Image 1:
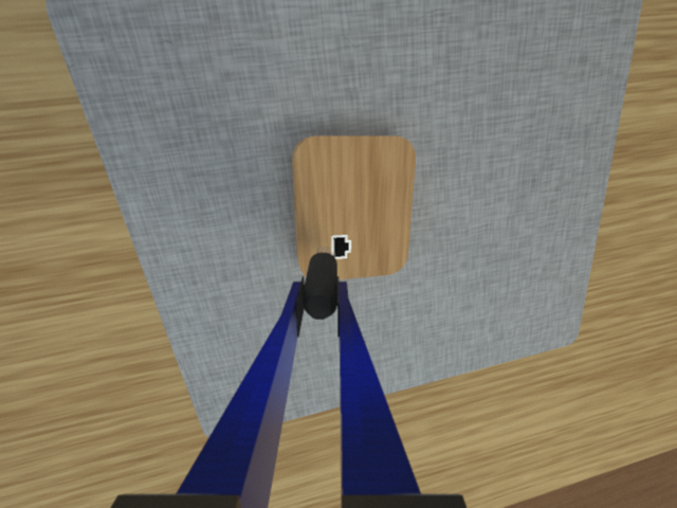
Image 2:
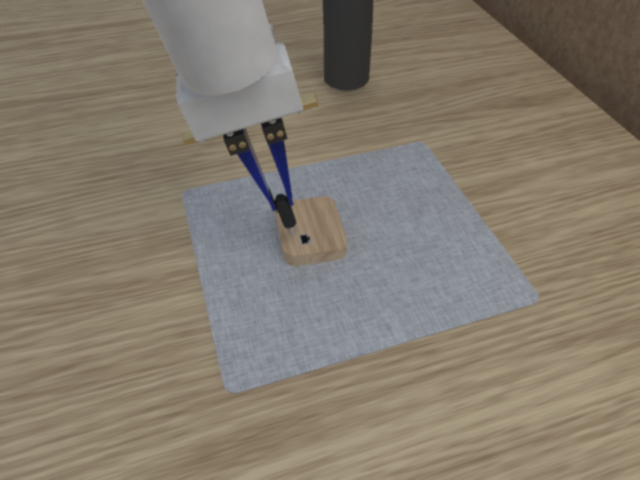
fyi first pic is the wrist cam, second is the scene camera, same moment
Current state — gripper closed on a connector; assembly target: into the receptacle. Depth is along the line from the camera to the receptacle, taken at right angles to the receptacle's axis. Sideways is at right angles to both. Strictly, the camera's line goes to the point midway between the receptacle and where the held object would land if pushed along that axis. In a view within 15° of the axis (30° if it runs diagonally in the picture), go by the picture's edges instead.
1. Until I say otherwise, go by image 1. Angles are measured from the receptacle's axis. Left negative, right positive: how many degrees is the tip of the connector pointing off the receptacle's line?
11.1°
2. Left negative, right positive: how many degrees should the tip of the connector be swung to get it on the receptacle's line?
-11.1°
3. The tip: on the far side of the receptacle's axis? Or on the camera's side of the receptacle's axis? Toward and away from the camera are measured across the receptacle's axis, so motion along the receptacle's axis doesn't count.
Camera's side
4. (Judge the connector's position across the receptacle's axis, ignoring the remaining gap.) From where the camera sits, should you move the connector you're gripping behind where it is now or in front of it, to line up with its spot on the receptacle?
Behind
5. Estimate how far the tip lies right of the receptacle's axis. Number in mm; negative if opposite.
-9.6
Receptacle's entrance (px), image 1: (339, 247)
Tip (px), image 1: (324, 256)
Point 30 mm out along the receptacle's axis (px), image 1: (353, 267)
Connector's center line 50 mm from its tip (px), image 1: (319, 306)
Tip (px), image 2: (293, 231)
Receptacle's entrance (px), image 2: (304, 239)
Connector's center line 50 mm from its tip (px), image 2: (280, 198)
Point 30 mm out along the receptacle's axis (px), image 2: (303, 218)
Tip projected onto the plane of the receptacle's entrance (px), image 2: (293, 240)
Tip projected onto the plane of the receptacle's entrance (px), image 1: (320, 248)
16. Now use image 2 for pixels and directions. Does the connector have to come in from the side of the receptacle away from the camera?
No
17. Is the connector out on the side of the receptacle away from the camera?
No
